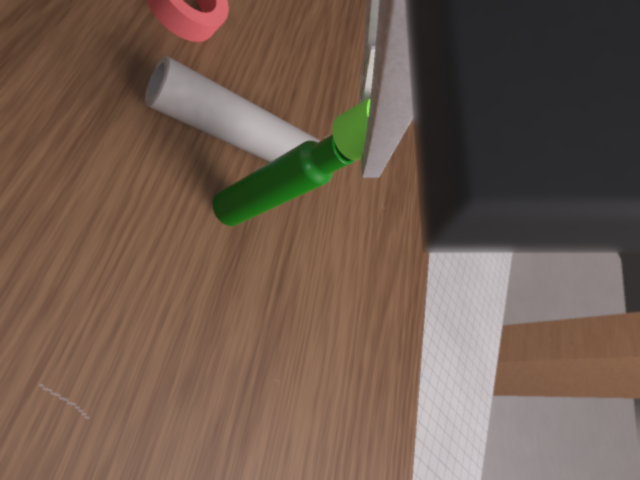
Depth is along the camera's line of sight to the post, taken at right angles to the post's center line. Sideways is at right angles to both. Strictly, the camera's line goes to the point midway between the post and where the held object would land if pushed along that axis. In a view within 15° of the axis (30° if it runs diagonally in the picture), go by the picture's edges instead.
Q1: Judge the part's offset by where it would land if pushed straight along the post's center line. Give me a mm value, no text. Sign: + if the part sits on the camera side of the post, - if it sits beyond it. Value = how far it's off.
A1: 7.7
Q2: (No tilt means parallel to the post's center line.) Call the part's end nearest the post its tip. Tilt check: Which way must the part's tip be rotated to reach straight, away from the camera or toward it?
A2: The tip must be rotated 6° toward the camera.
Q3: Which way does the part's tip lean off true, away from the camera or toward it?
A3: Away
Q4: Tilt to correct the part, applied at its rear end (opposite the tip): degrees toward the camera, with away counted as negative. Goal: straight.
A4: -6°
